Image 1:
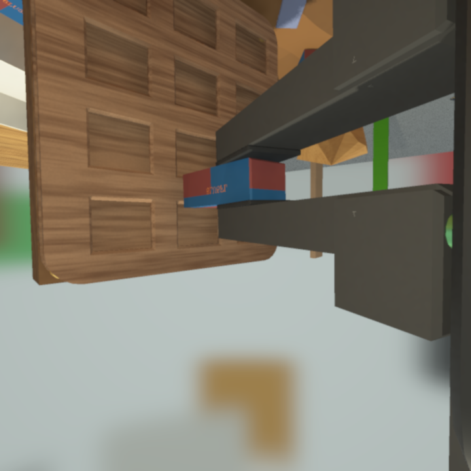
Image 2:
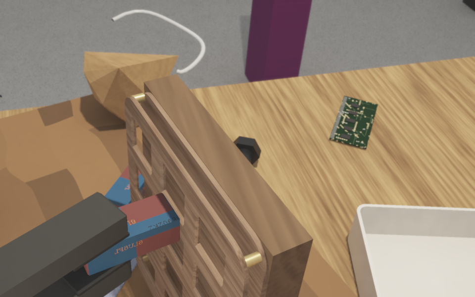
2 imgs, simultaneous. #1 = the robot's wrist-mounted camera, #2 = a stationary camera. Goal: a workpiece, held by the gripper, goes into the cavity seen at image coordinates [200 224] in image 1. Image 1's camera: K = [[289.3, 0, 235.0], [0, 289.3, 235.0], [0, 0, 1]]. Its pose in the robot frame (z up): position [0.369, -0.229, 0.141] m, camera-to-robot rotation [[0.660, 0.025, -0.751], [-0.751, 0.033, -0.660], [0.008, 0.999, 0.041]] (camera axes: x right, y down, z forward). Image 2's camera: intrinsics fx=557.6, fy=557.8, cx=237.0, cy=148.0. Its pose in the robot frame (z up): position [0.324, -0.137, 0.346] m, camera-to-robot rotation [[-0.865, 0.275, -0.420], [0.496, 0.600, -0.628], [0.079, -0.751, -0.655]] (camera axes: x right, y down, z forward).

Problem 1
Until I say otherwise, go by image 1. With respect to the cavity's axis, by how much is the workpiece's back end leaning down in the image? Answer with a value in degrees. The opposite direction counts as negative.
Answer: 0
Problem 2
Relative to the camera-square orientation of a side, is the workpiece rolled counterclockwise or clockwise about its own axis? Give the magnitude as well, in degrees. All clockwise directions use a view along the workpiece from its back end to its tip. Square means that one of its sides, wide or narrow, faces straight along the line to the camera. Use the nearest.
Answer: Clockwise, 10°
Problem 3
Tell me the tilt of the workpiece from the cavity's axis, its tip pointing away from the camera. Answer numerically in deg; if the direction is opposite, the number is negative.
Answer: 0
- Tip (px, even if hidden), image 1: [200, 192]
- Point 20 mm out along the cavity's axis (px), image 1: [224, 224]
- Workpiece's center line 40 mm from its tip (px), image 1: [252, 183]
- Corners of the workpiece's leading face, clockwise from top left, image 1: [183, 176], [214, 179], [215, 206], [184, 206]
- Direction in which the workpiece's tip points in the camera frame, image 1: [-0.66, -0.02, 0.76]
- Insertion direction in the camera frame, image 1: [-0.66, -0.03, 0.75]
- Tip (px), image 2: [171, 216]
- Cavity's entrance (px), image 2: [171, 192]
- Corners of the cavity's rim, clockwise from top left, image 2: [161, 161], [183, 195], [182, 224], [161, 191]
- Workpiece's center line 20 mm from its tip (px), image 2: [135, 229]
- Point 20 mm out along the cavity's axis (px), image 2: [134, 205]
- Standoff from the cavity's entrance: 0 mm
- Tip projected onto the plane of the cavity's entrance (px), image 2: [172, 216]
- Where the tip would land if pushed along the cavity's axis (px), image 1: [199, 192]
